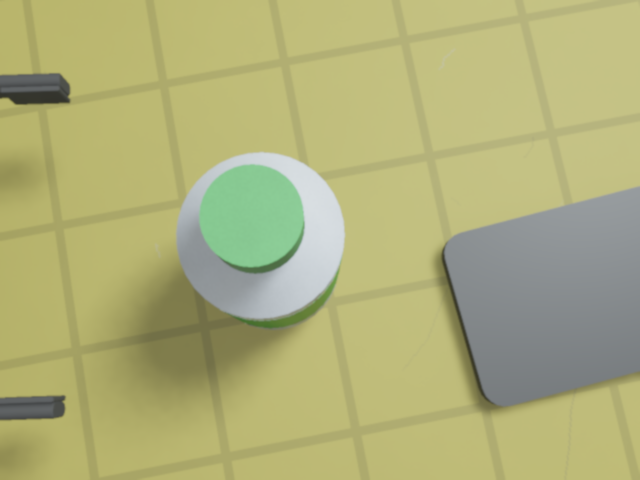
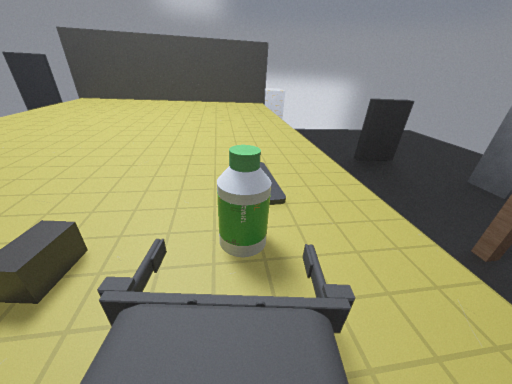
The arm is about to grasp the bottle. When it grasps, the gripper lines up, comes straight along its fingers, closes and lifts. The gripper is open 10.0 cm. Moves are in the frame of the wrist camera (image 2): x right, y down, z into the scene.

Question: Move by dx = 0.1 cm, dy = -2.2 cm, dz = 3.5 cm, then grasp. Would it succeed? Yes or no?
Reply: No

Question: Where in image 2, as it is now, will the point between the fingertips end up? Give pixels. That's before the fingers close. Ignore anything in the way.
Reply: (240, 212)

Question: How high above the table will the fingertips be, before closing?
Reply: 5.4 cm

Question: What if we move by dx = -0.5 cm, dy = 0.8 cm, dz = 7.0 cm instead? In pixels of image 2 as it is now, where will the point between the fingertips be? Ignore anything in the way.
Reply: (236, 238)

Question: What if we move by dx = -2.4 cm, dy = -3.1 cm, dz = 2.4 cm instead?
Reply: (209, 203)
